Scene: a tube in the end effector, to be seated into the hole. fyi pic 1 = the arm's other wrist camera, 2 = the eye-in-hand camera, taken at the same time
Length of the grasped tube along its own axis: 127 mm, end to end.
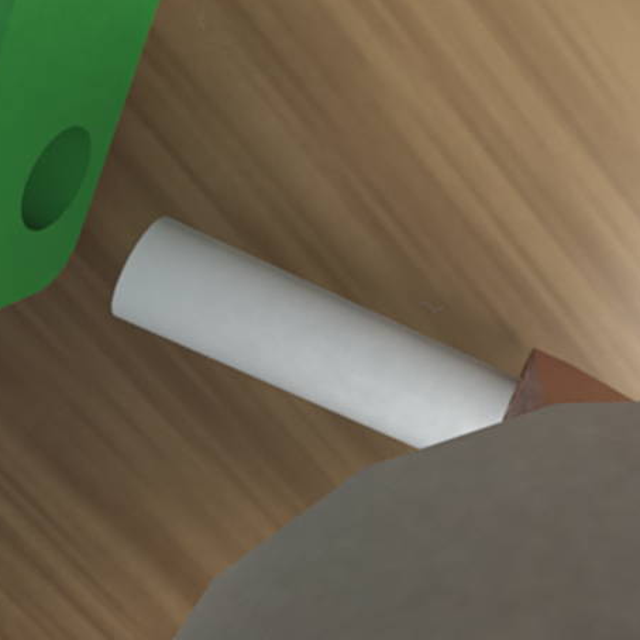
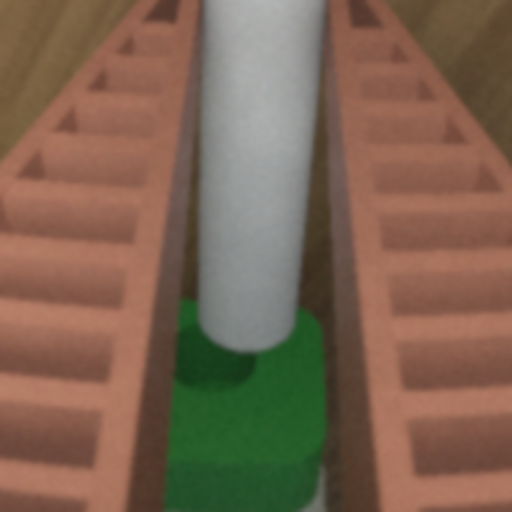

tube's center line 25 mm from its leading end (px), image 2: [252, 220]
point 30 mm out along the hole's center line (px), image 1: [239, 259]
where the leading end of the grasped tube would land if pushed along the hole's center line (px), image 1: [38, 220]
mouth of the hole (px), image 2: [211, 356]
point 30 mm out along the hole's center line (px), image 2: [207, 260]
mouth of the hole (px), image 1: [57, 178]
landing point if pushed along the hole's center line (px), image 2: [246, 365]
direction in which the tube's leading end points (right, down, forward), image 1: [-0.89, -0.42, -0.15]
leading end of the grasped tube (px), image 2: [246, 314]
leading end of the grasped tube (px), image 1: [142, 266]
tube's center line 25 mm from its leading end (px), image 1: [291, 333]

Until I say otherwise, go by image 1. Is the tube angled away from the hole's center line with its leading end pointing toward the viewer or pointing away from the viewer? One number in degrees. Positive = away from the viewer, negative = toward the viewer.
-3

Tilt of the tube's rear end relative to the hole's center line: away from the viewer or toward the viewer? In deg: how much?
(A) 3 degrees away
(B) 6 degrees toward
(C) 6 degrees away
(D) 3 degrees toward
A
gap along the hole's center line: 17 mm

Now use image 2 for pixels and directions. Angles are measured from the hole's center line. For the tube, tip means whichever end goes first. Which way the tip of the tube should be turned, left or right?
It should be turned to the right.
